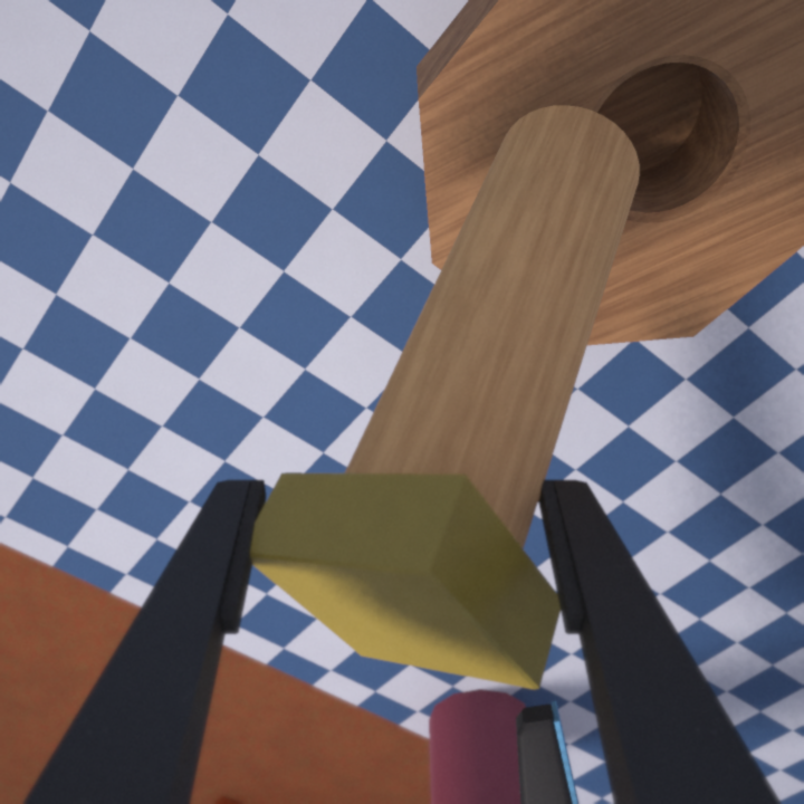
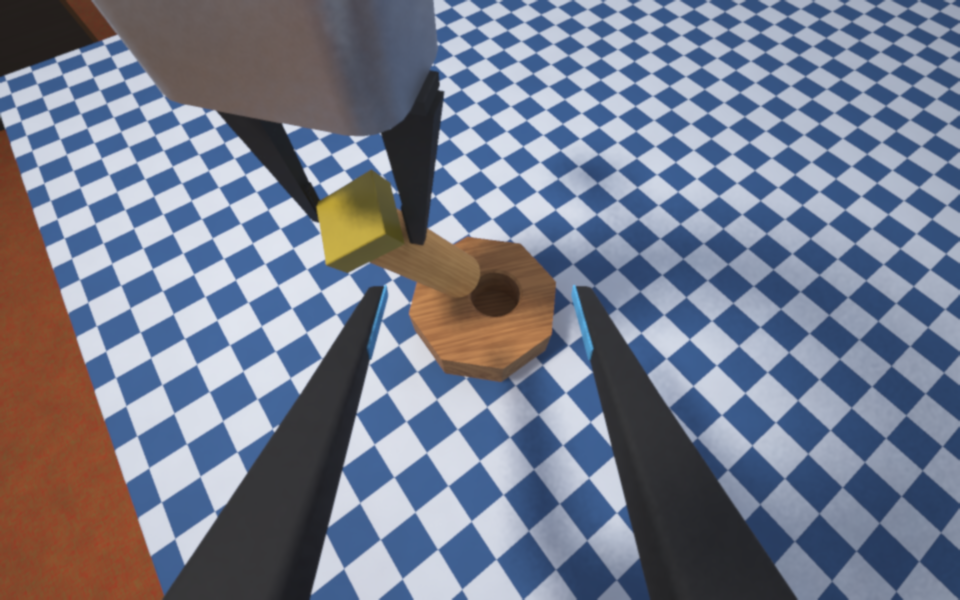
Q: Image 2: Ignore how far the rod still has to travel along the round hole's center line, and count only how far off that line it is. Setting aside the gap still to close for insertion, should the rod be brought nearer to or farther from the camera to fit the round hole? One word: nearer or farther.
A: nearer
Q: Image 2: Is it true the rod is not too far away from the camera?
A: No
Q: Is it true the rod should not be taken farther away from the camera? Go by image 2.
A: Yes
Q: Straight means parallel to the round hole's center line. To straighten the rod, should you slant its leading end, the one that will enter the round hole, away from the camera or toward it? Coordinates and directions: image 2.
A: toward
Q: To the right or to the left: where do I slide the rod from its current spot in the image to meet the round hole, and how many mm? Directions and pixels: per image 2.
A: To the right, 24.5 mm
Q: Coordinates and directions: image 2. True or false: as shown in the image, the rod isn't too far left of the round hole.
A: False
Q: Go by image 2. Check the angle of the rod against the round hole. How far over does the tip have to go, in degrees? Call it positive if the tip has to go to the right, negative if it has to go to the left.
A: -25°
